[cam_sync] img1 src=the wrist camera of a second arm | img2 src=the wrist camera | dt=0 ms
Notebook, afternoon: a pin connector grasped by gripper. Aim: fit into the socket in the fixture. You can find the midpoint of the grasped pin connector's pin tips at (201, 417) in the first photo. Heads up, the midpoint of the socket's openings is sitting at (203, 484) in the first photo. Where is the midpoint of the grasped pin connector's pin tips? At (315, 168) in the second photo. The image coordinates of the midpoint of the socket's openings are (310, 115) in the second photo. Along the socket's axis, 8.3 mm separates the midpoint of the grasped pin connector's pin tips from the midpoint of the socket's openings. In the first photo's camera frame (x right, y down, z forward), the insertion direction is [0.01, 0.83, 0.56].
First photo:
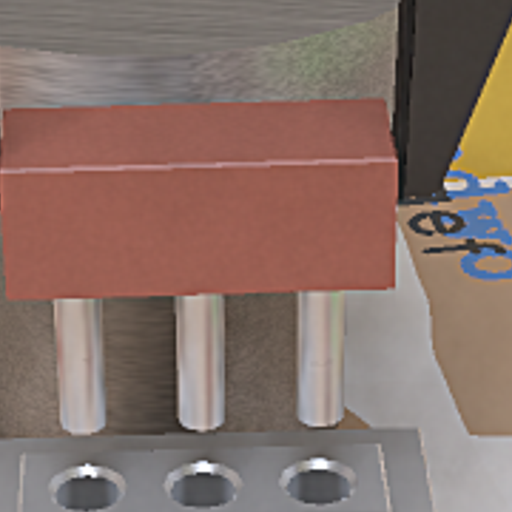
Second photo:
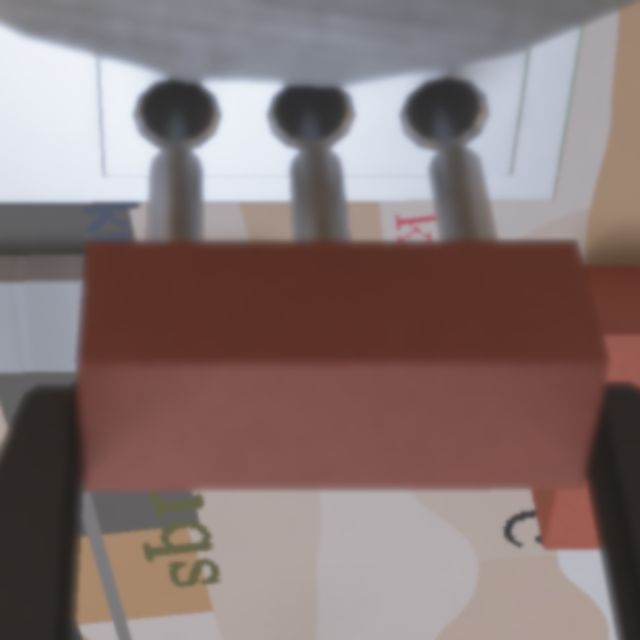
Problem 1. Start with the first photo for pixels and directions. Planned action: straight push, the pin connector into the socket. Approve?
Yes. It's lined up and straight, so slide it straight in.
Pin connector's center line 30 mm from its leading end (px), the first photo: (196, 153)
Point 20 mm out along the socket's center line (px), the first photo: (200, 319)
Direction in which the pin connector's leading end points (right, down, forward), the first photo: [0.02, 0.83, 0.56]
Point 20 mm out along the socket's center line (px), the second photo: (323, 253)
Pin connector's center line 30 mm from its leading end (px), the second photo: (336, 408)
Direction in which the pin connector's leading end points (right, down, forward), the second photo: [-0.01, -0.65, 0.76]
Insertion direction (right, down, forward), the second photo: [-0.01, -0.66, 0.76]
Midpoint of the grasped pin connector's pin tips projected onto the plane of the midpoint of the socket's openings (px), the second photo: (310, 114)
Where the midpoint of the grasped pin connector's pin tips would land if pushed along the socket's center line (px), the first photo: (202, 484)
